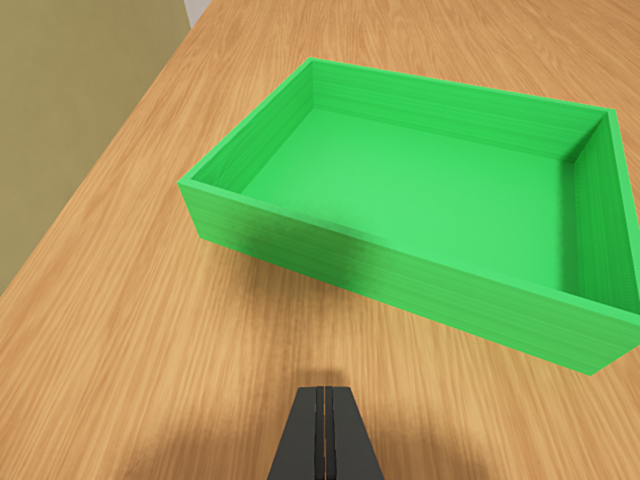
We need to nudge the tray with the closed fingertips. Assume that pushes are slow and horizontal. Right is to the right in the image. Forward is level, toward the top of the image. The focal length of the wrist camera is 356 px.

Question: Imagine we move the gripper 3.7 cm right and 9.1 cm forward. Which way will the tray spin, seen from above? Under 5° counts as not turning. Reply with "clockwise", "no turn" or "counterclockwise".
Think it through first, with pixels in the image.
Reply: The push goes from (324, 392) to (397, 199).
In the image, it goes mostly up.
The center of mass is at (408, 183). Projected to the push's height, it's at (410, 176).
The push's line passes through the center of mass.
Pushing up, through the center of mass, slides it with almost no turn.
Answer: no turn
